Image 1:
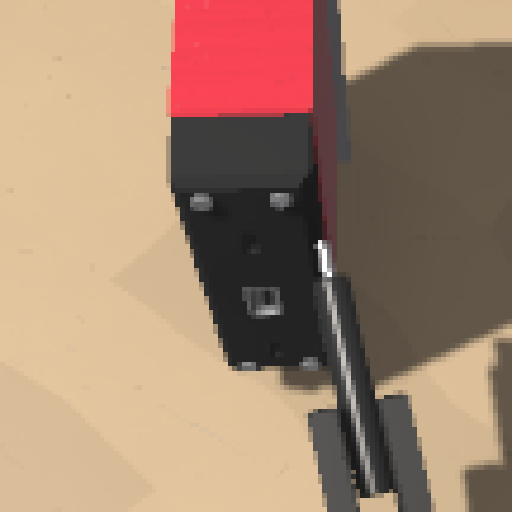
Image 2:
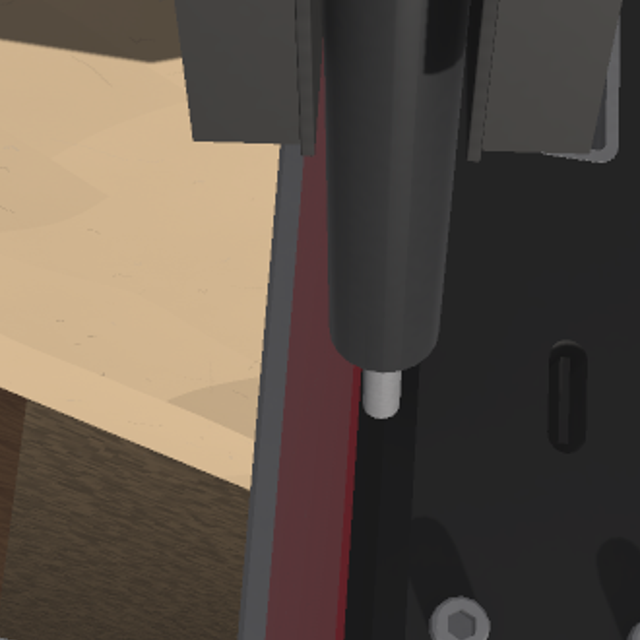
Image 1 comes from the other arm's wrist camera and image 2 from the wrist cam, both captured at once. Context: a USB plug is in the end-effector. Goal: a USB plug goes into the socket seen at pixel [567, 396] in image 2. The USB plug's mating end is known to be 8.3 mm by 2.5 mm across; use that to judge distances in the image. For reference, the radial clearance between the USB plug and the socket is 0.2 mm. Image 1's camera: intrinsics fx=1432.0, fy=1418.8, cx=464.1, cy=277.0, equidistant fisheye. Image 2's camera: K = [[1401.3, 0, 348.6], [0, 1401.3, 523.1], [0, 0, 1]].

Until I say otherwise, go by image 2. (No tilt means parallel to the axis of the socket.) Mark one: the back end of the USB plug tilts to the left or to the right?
left

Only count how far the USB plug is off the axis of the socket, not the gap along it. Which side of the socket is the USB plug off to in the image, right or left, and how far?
Left, 13.8 mm

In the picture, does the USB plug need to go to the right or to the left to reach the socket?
It needs to go to the right.

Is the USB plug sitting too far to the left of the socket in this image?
Yes

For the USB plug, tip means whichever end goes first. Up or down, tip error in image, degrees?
Down 14°

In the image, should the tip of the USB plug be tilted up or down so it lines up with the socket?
up
